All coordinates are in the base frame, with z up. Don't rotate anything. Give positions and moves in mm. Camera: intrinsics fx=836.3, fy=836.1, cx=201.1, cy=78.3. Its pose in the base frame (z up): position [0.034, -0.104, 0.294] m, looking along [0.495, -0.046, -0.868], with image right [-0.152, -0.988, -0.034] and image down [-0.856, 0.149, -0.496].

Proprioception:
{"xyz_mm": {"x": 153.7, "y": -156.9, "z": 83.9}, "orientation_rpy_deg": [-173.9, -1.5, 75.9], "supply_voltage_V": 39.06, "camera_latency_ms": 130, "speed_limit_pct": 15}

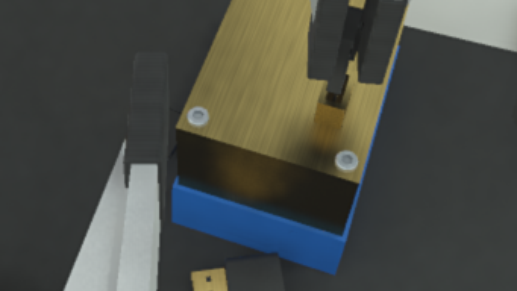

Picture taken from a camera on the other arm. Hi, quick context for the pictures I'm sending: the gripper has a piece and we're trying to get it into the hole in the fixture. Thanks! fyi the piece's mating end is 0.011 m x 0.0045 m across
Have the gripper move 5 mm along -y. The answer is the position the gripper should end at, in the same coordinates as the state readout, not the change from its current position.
{"x": 153.7, "y": -161.9, "z": 83.9}
